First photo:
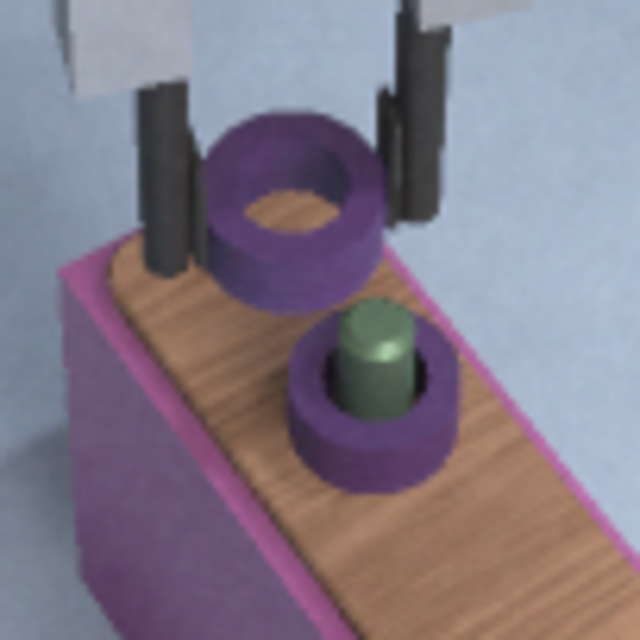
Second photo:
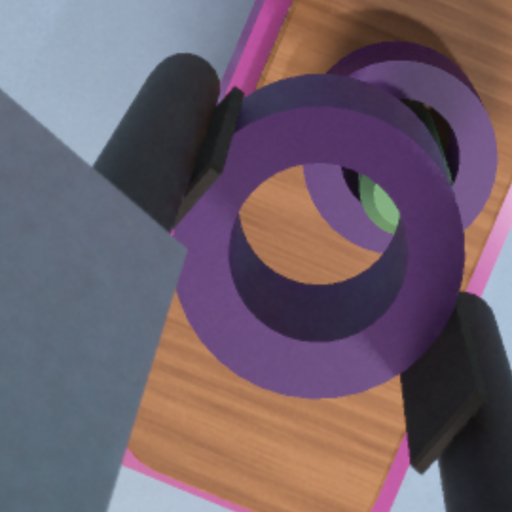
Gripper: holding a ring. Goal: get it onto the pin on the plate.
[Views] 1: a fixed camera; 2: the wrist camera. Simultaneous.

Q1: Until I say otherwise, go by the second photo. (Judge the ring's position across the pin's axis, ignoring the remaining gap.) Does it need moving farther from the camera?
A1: Yes.
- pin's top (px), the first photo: (377, 321)
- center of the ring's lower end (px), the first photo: (291, 237)
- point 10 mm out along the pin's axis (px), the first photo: (378, 288)
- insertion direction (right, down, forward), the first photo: [-0.03, 0.68, 0.74]
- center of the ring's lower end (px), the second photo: (319, 204)
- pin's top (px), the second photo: (407, 194)
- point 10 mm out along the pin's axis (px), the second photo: (412, 220)
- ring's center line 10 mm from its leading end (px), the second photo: (319, 236)
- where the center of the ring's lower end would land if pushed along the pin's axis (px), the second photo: (321, 127)
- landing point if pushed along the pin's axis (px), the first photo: (290, 344)
